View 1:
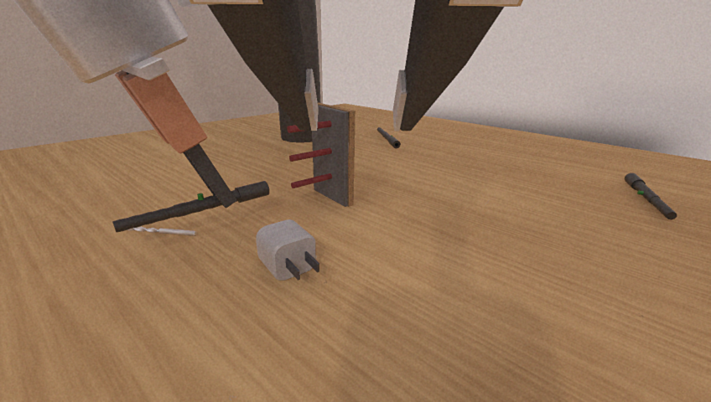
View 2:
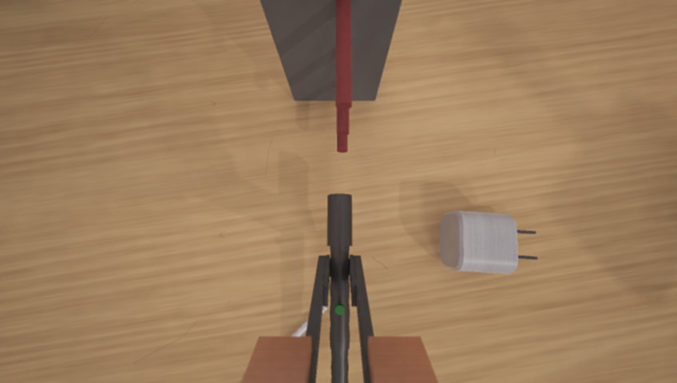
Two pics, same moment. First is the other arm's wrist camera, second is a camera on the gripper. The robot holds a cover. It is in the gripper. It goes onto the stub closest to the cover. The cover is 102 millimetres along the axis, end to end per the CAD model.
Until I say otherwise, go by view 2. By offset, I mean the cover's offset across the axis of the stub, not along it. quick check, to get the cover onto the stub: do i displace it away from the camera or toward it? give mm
away from the camera, 3 mm
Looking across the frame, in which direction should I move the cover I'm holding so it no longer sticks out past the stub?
To the right.
